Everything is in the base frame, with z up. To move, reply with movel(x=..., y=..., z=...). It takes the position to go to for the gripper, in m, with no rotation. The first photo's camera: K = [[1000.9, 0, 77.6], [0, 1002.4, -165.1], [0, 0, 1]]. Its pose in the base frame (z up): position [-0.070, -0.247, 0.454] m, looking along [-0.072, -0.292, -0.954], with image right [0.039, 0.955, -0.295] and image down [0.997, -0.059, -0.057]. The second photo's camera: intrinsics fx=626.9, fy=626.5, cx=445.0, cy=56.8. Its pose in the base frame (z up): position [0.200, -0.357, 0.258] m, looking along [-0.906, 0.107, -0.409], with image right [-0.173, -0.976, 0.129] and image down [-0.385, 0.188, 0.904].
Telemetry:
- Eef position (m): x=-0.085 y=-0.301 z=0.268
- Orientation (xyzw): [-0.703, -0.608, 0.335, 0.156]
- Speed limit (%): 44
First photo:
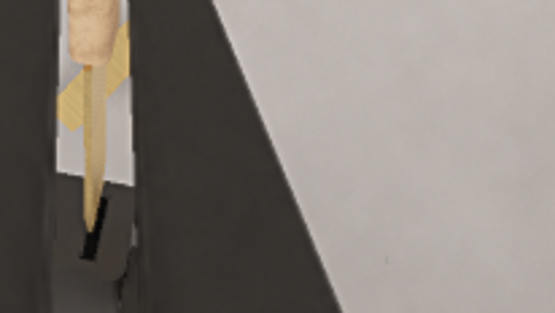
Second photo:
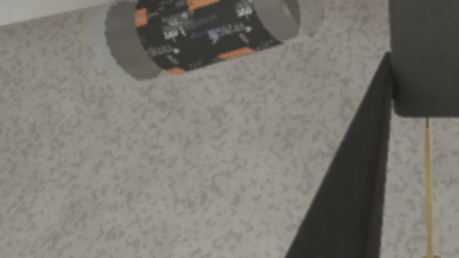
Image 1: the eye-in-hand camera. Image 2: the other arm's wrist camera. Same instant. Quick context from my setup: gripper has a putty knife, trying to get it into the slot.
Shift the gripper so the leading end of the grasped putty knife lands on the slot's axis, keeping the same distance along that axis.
movel(x=-0.085, y=-0.301, z=0.268)
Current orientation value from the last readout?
[-0.703, -0.608, 0.335, 0.156]
